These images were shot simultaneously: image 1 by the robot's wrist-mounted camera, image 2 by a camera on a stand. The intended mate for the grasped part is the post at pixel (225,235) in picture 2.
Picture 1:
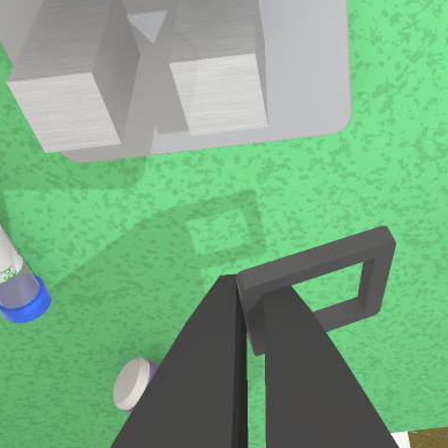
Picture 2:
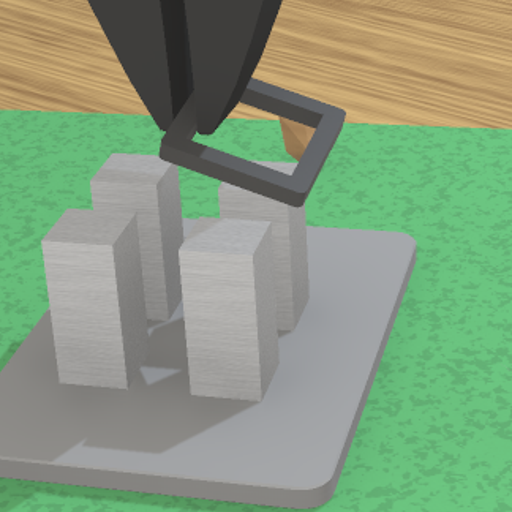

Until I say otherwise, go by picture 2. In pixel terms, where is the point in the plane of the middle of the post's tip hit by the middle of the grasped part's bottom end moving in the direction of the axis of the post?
x=261, y=291
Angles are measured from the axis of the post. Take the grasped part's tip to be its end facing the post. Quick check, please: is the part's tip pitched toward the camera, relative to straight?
No
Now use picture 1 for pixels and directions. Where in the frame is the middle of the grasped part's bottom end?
x=312, y=287
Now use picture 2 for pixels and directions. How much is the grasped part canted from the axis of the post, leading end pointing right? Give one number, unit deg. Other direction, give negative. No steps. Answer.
-12
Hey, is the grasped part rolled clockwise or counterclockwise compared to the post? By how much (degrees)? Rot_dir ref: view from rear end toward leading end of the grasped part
Clockwise, 3°
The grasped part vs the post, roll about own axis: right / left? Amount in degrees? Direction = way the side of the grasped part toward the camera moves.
Left, 3°
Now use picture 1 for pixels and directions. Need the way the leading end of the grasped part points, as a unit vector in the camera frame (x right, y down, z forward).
[-0.37, -0.83, 0.42]
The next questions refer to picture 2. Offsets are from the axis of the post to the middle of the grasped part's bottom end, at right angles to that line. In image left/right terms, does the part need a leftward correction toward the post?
Yes
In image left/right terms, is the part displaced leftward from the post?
No
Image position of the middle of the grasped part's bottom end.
x=252, y=141
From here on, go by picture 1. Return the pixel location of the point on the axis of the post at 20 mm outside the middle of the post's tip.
x=218, y=155
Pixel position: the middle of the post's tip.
x=221, y=97
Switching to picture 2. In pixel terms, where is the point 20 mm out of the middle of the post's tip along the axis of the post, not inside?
x=219, y=156
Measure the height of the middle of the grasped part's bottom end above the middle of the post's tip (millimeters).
35.0 mm
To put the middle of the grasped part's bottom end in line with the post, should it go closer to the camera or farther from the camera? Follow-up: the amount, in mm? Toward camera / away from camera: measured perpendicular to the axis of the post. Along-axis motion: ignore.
Farther, 27.9 mm
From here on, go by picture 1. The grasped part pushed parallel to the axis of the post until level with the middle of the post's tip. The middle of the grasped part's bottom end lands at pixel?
x=302, y=179
